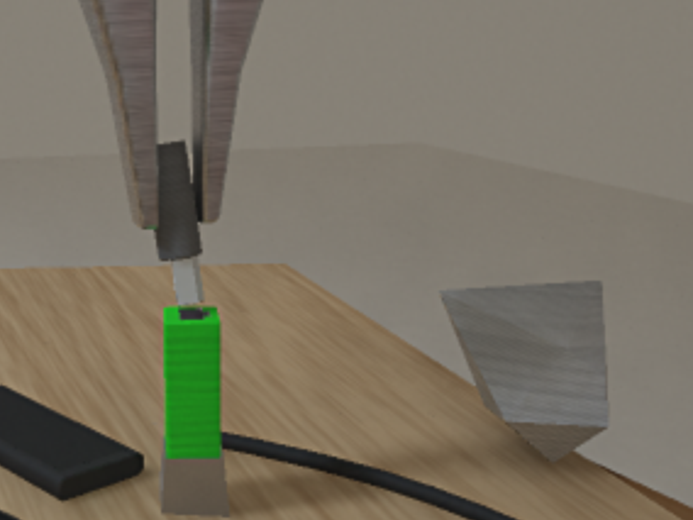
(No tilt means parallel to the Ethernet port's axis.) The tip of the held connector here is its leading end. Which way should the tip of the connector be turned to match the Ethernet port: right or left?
Left
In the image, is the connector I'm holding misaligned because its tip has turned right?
Yes
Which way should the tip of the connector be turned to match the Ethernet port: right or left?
Left
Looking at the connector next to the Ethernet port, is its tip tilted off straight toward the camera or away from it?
Its tip is tilted off toward the camera.
